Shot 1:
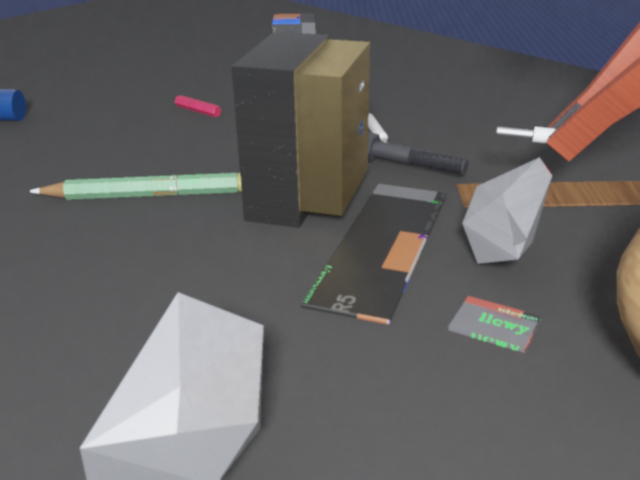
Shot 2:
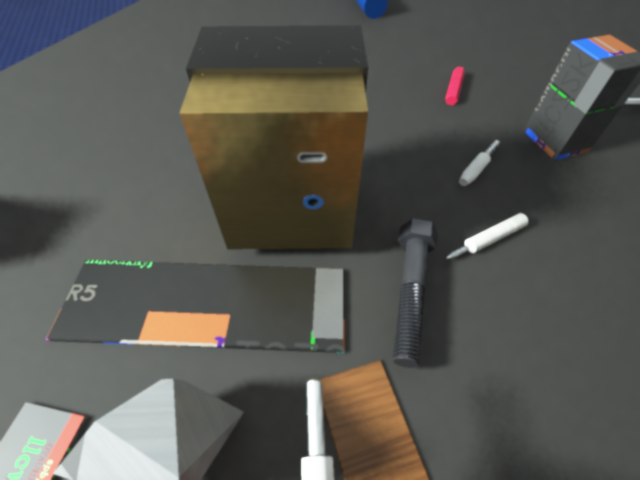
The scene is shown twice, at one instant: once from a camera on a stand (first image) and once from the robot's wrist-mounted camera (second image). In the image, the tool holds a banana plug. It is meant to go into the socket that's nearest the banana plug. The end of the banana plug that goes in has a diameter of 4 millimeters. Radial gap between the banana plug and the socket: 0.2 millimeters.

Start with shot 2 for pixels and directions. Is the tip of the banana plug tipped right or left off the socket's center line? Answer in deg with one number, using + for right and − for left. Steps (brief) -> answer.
Tip at [314, 380]
20 mm back along its center line: [317, 467]
If it were straight, that would be at [314, 467]
The difference has a component of 2.9 px right
At about 4.22 px/mm, that's 2.9 / 4.22 = 0.7 mm
Its rear end leans asin(0.7 / 20) = 2° that way, so its tip points left
=> -2

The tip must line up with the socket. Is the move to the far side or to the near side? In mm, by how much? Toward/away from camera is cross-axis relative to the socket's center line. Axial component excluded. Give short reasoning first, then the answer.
Shot 2: tip at [314, 380], socket at [313, 202]
Shot 1: tip at [496, 130], socket at [361, 127]
Let g be the gap along the axis, d the offset away from shot 2's camera, and s the offset to the right in shot 2
s ≈ 0.0 mm
In shot 2 it looks 47.7 mm out along the axis: 0.74 g + 0.67 d = 47.7
In shot 1 it looks -4.7 mm across the axis (down is positive): 0.93 d - 0.38 s = -4.7
Solving: g = 69.0 mm, d = -5.1 mm
=> 5.1 mm to the far side
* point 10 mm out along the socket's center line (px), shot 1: [379, 129]
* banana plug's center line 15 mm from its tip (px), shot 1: [527, 133]
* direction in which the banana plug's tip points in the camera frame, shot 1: [-0.97, -0.13, 0.21]
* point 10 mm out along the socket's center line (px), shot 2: [313, 222]
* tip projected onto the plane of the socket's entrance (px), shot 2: [313, 193]
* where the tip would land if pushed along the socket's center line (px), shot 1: [361, 118]
